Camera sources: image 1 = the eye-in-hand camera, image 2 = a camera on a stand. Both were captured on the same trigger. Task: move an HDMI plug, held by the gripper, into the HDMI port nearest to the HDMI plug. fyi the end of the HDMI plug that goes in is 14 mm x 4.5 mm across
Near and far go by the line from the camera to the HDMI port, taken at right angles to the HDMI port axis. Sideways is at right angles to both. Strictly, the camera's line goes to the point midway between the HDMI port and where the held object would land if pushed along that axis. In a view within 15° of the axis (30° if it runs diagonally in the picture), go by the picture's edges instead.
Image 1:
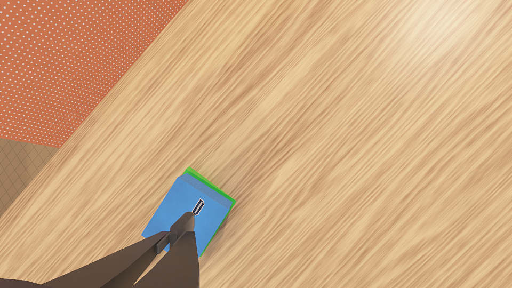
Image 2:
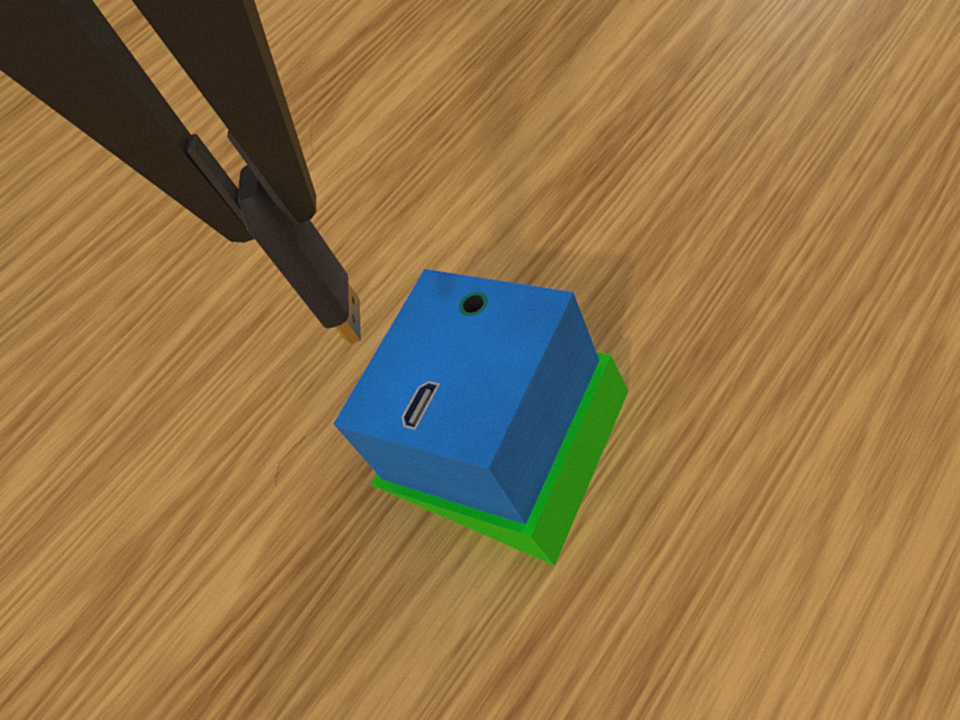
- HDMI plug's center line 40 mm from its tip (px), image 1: (177, 238)
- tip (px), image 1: (191, 221)
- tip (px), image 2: (352, 322)
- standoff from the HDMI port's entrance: 37.8 mm
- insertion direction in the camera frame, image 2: [0.32, 0.57, 0.76]
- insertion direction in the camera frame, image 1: [0.01, -0.01, 1.00]
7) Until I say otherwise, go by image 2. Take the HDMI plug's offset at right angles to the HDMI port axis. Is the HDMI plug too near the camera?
No
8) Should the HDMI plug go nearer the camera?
Yes
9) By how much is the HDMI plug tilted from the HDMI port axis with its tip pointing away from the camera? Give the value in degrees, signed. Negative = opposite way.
0
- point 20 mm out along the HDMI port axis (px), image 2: (390, 364)
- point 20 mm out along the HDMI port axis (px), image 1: (193, 213)
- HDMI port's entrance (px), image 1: (198, 207)
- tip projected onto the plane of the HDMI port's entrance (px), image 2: (410, 402)
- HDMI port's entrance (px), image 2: (418, 404)
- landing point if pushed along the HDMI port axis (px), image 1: (201, 209)
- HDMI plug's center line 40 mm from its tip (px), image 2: (270, 212)
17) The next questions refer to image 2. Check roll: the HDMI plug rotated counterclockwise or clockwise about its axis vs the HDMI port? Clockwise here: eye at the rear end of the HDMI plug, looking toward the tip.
counterclockwise
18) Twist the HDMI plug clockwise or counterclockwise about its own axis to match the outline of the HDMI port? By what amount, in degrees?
clockwise, 33 degrees
